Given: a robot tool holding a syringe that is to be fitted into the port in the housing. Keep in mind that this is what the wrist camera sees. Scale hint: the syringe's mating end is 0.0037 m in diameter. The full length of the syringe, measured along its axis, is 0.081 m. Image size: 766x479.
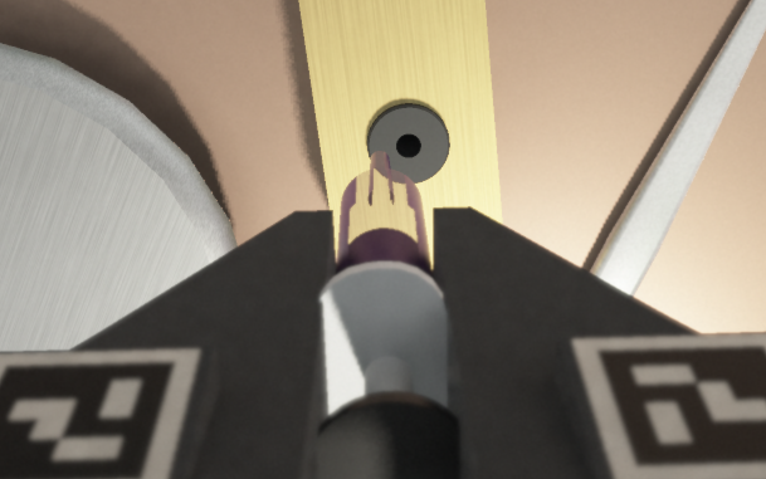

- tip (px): (379, 159)
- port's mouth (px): (408, 145)
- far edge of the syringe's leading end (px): (380, 168)
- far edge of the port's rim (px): (409, 157)
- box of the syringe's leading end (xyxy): [370, 150, 389, 168]
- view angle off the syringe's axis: 17.8°
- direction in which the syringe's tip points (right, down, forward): [-0.02, -0.37, 0.93]
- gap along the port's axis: 22.4 mm
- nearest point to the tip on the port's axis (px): (413, 188)
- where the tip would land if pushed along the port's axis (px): (379, 120)
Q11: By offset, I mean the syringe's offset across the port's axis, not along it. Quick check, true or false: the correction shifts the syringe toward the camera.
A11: False
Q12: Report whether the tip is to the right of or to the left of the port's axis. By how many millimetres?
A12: 4.9 mm left
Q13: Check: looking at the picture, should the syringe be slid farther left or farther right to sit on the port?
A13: Farther right
